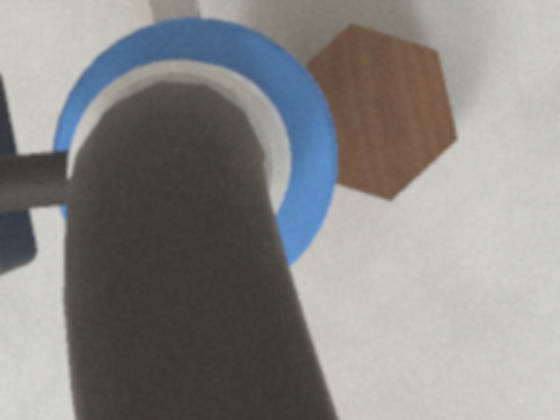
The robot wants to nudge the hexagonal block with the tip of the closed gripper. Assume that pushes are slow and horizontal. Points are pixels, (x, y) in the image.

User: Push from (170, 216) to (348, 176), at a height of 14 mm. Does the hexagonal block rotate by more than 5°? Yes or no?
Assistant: Yes

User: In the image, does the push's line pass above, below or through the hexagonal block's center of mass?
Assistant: Below it

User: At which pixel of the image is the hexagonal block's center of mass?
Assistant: (370, 111)

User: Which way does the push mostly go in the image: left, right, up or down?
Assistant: right
